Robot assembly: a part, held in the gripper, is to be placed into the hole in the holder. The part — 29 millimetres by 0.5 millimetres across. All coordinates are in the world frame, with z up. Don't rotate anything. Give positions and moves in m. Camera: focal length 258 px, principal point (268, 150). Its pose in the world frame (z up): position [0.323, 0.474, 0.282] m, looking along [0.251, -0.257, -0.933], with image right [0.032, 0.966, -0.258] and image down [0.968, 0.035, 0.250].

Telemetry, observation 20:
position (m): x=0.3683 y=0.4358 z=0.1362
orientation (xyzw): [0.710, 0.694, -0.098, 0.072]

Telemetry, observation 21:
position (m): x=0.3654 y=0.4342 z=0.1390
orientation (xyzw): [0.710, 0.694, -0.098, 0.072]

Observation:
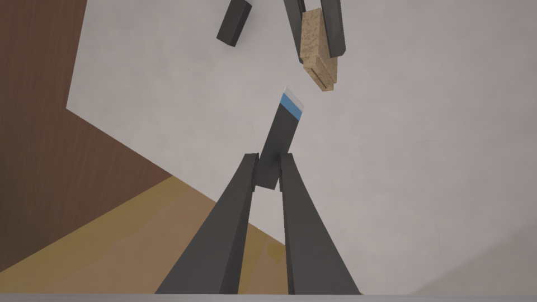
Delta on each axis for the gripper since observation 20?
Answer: x=-0.0029 y=-0.0016 z=0.0028

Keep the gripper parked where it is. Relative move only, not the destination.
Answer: x=0.0000 y=0.0000 z=0.0000
